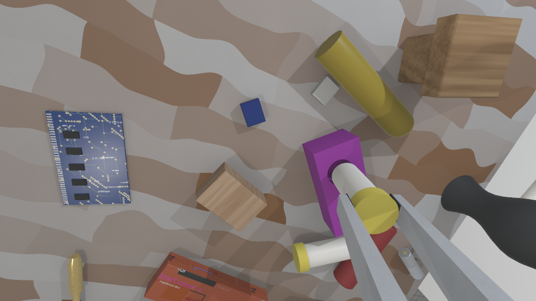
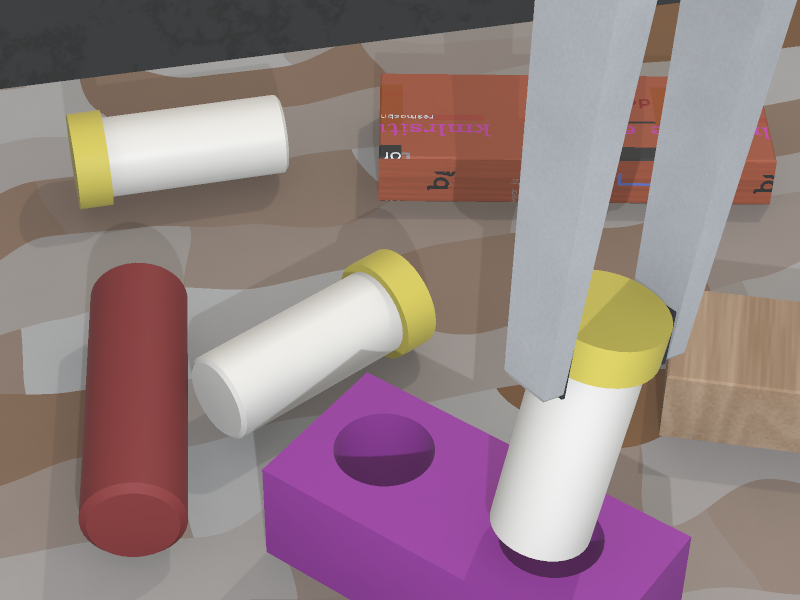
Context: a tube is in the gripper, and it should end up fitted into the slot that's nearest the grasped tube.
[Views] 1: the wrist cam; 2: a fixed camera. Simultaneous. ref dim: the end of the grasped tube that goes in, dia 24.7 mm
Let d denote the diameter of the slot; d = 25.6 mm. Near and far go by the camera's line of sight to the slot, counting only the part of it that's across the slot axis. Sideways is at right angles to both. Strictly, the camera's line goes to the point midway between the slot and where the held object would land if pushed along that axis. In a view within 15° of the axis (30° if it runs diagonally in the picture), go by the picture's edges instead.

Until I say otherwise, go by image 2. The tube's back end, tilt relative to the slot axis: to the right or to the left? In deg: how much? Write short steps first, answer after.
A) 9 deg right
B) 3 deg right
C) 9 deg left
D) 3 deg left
Leading end at (539, 527)
50 mm back along its center line: (589, 365)
If it were straight, that would be at (552, 375)
The difference has a component of 37.1 px to the right
At about 4.5 px/mm, that's 37.1 / 4.5 = 8.2 mm
Its back end leans asin(8.2 / 50) = 9° that way, so its leading end points to the left
Answer: A

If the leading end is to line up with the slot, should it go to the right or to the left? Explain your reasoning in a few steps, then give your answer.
Leading end at (539, 527), slot at (551, 537)
Gap along the axis ≈ 3.9 mm
Pushed straight in, it lands at (538, 538)
Its miss has a component of 12.6 px to the left
Scale that way ≈ 4.18 px/mm
Offset = 12.6 / 4.18 = 3.0 mm
Answer: right

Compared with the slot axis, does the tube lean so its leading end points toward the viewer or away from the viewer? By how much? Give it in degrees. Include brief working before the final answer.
If it were straight, the tube would be seen about 42° from end-on
It's seen about 49° from end-on
Its back end leans 49 - 42 = 7° away from the viewer, so its leading end points toward the viewer
Answer: toward, 7 deg
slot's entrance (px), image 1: (340, 172)
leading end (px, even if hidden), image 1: (345, 175)
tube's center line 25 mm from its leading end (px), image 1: (354, 187)
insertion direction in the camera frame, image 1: [-0.19, -0.32, 0.93]
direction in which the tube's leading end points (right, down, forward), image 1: [0.00, -0.29, 0.96]
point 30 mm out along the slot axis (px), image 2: (559, 449)
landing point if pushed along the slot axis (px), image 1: (343, 173)
